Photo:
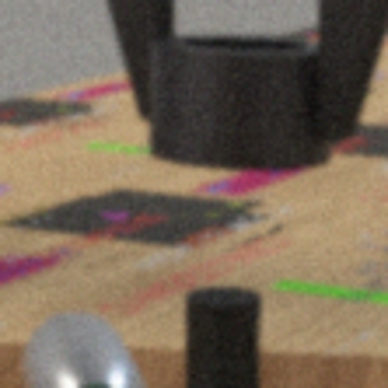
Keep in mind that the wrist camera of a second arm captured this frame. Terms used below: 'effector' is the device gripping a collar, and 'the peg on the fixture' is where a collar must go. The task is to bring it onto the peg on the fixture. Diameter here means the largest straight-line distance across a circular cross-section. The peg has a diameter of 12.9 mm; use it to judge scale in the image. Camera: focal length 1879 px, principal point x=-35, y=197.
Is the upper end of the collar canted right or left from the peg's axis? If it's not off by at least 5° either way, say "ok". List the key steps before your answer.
Bottom at x=239, y=156
10 mm back along its center line: x=241, y=97
If it were straight, that would be at x=239, y=97
The difference has a component of 2.8 px right
At about 6.0 px/mm, that's 2.8 / 6.0 = 0.5 mm
Its upper end leans asin(0.5 / 10) = 3° that way, so its bottom points left
Final answer: ok

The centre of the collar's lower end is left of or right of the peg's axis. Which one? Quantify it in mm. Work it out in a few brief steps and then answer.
Bottom at x=239, y=156, peg at x=223, y=295
Gap along the axis ≈ 23.7 mm
Pushed straight on, it lands at x=239, y=291
Its miss has a component of 16.1 px right
Scale that way ≈ 5.9 px/mm
Offset = 16.1 / 5.9 = 2.7 mm
Final answer: 2.7 mm right

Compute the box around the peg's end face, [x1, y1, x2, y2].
[185, 286, 261, 305]

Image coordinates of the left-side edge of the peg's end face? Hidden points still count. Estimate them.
x=185, y=295

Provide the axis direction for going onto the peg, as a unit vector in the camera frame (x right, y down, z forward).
[0.03, 0.98, 0.20]

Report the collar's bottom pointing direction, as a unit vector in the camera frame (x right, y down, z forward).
[-0.02, 0.98, 0.19]

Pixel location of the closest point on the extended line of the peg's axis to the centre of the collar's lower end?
x=222, y=159

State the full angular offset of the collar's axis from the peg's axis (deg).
3
